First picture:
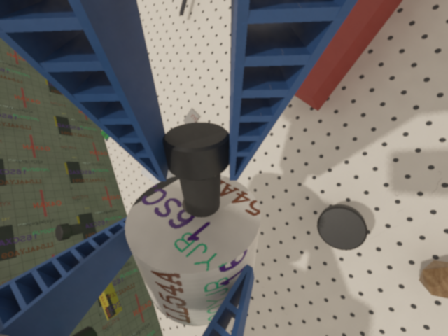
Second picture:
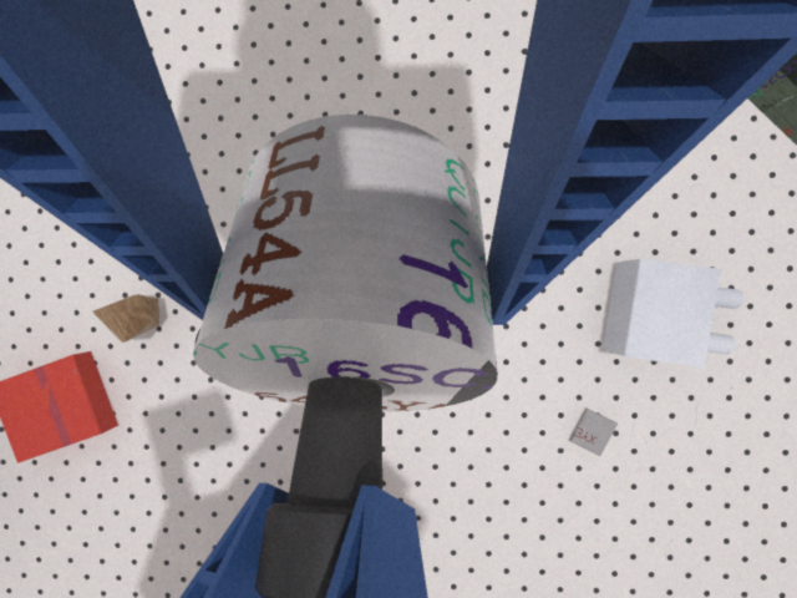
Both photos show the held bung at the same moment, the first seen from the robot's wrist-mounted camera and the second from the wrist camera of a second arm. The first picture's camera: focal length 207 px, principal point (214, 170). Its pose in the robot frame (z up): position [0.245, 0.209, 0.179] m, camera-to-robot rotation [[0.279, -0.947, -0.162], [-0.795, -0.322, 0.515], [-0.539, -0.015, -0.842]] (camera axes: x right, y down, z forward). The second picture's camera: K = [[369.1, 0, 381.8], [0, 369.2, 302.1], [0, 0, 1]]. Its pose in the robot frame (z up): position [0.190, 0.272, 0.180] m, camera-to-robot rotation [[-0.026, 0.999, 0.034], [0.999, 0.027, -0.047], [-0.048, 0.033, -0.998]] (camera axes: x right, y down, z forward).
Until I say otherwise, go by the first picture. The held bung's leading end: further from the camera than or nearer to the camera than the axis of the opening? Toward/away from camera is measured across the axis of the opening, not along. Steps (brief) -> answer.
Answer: The first picture: leading end at (202, 204), opening at (201, 202)
The second picture: leading end at (345, 388), opening at (354, 388)
Let g be the gap along the axis, d the offset away from the first picture's camera, and s the offset to the right in the first picture
s ≈ 0.6 mm
In the first picture it looks -1.2 mm out along the axis: 0.73 g + 0.68 d = -1.2
In the second picture it looks -2.0 mm across the axis (right is positive): 0.77 d - 0.64 s = -2.0
Solving: g = 0.3 mm, d = -2.1 mm
=> nearer

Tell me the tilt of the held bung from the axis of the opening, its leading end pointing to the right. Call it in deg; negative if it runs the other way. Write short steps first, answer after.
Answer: Leading end at (202, 204)
30 mm back along its center line: (197, 149)
If it were straight, that would be at (198, 149)
The difference has a component of 0.6 px to the left
At about 2.52 px/mm, that's 0.6 / 2.52 = 0.2 mm
Its rear end leans asin(0.2 / 30) = 0° that way
=> 0
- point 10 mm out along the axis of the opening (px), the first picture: (199, 186)
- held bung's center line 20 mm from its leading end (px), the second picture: (336, 487)
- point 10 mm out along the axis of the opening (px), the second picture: (350, 434)
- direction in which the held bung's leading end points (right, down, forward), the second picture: [0.04, -0.88, 0.48]
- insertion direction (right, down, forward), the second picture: [0.05, -0.88, 0.47]
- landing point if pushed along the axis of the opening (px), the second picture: (345, 387)
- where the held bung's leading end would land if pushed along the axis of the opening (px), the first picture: (202, 204)

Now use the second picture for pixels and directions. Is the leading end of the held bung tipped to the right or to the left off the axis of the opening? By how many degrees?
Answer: 0°

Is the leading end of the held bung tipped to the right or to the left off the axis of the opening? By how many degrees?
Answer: 0°

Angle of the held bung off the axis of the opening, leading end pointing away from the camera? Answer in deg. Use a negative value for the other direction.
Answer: 0
